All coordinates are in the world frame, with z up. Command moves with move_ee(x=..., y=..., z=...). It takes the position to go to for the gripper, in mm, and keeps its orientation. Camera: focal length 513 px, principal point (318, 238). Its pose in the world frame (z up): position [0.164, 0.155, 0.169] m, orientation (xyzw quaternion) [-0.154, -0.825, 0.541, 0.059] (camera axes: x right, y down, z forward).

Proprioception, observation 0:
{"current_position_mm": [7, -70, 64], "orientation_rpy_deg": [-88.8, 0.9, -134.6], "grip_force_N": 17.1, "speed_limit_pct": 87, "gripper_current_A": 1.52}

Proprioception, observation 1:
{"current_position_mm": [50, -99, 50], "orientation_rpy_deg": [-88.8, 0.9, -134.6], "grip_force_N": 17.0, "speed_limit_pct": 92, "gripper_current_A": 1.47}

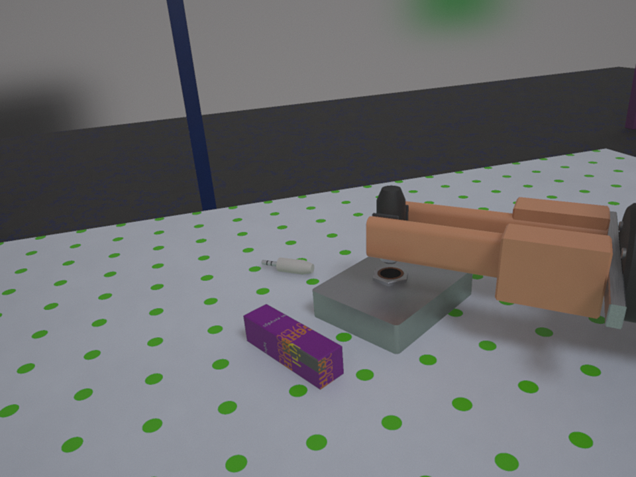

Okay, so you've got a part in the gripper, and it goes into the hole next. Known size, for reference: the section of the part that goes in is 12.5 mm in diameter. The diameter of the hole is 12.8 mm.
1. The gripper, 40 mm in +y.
move_ee(x=50, y=-59, z=50)
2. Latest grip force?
17.0 N
